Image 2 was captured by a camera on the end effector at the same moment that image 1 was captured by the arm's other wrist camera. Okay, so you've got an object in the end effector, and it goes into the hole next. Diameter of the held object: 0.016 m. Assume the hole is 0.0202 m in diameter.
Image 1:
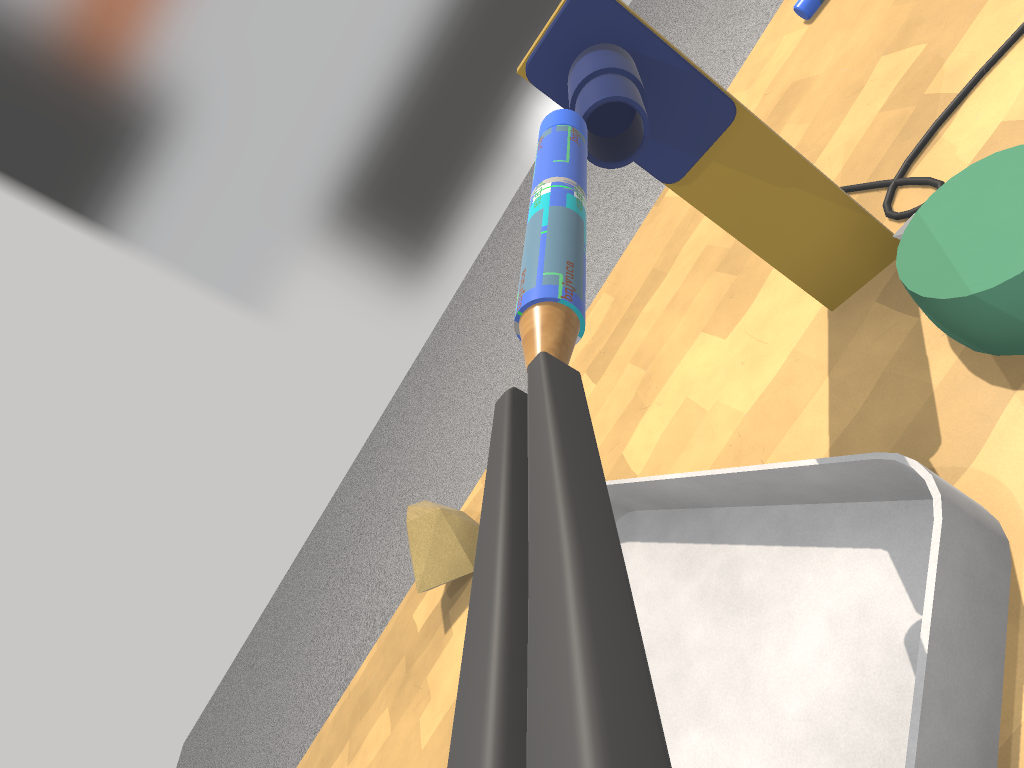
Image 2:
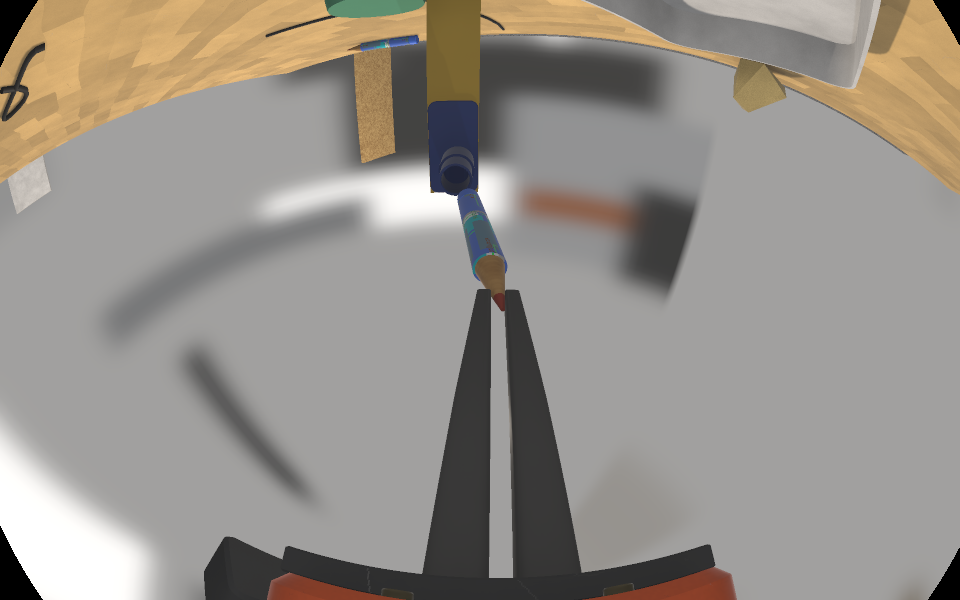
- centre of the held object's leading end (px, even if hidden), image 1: (563, 131)
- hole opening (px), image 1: (613, 133)
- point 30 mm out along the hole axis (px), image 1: (620, 168)
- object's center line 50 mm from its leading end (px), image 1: (557, 207)
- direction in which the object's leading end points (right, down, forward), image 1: [0.09, -0.69, 0.71]
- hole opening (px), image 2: (455, 179)
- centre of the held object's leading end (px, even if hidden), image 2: (468, 198)
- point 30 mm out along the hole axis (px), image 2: (453, 192)
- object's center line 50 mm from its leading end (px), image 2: (476, 224)
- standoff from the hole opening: 0.0008 m
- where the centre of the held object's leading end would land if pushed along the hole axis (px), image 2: (468, 198)
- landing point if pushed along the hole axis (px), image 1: (563, 130)
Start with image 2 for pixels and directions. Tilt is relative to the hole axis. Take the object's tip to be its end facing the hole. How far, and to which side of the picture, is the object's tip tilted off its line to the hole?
5° to the left
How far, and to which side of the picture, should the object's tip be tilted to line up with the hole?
5° to the right
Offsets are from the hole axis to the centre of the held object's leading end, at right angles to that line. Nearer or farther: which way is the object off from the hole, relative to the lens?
Farther
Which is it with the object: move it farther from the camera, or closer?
Move it closer to the camera, 13.6 mm.
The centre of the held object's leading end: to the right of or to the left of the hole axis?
right
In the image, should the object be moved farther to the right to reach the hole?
No
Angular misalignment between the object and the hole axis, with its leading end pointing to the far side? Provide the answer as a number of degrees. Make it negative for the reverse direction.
1
